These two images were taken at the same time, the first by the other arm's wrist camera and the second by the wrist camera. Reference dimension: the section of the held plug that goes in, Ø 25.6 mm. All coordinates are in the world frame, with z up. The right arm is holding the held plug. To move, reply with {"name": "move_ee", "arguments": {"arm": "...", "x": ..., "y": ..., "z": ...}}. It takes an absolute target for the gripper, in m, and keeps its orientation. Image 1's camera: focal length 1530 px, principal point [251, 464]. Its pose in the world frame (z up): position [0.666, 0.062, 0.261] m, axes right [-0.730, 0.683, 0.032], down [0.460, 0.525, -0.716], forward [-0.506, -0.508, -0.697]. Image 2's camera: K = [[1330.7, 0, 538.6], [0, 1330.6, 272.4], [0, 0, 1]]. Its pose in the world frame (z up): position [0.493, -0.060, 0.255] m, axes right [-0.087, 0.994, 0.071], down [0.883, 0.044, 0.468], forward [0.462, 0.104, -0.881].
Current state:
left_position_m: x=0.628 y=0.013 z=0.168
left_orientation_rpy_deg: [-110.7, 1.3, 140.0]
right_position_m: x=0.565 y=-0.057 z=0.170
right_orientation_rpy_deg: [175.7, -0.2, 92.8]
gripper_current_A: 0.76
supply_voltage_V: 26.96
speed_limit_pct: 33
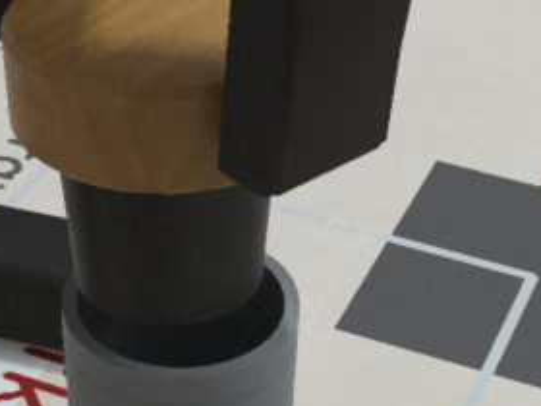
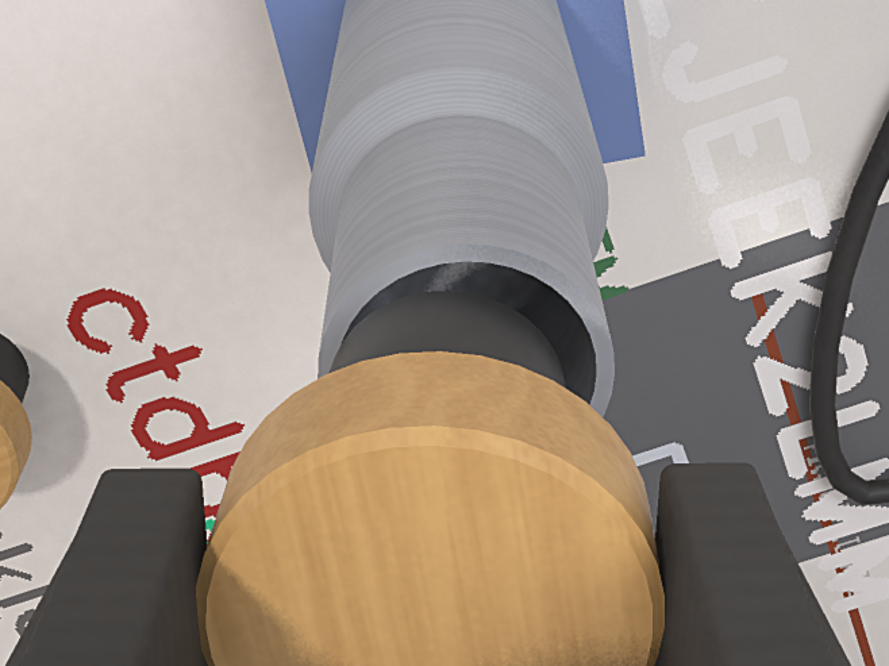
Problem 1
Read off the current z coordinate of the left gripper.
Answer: 0.168 m
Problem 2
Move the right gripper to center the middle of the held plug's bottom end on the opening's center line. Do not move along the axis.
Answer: {"name": "move_ee", "arguments": {"arm": "right", "x": 0.565, "y": -0.055, "z": 0.170}}
